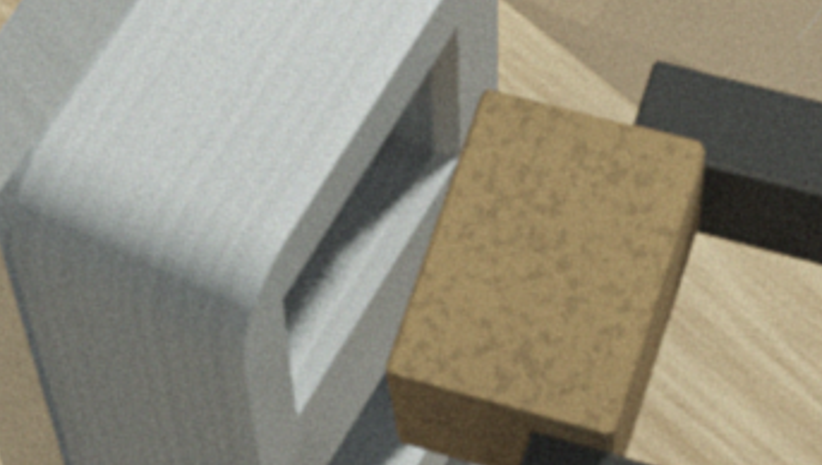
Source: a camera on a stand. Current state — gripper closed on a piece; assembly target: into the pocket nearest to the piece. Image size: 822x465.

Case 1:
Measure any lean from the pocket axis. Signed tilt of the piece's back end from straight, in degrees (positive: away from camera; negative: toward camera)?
+5°
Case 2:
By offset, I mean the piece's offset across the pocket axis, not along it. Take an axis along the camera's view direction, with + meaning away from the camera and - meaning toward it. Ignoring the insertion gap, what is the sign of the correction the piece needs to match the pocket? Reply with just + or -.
+
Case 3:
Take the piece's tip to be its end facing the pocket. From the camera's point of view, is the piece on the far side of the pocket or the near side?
The near side
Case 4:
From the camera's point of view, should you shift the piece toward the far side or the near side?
The far side
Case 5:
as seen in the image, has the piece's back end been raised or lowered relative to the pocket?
it's been raised.
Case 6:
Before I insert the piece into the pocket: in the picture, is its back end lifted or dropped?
Lifted
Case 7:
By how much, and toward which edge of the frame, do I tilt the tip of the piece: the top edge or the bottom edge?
9° toward the top edge
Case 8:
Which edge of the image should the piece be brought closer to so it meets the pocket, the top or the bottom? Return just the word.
top
